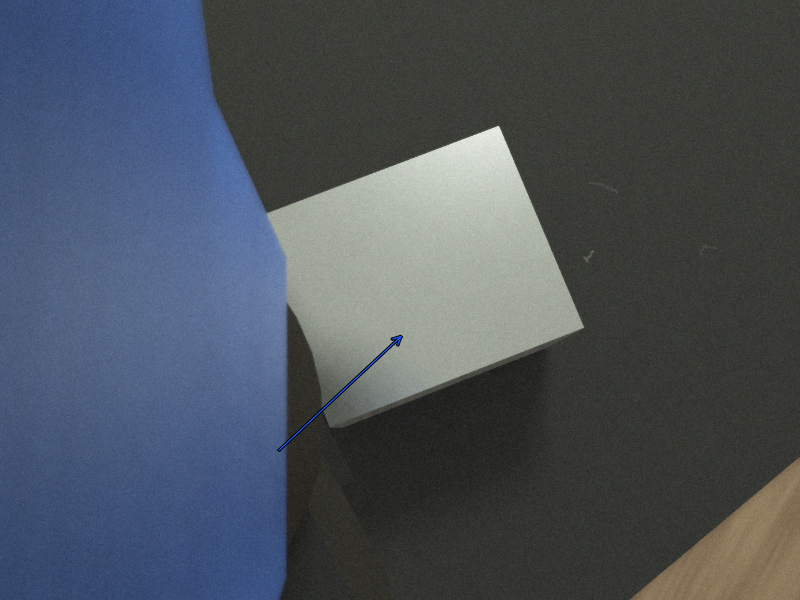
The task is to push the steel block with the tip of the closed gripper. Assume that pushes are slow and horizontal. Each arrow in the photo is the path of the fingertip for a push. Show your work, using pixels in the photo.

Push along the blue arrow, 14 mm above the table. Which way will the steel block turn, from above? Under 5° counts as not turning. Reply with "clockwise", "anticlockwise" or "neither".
Center of mass: (414, 289)
Path: (279, 450) to (400, 336)
Looking along the push, its line passes 6 mm right of the center of mass.
Pushing on the right turns it counterclockwise.
Answer: anticlockwise
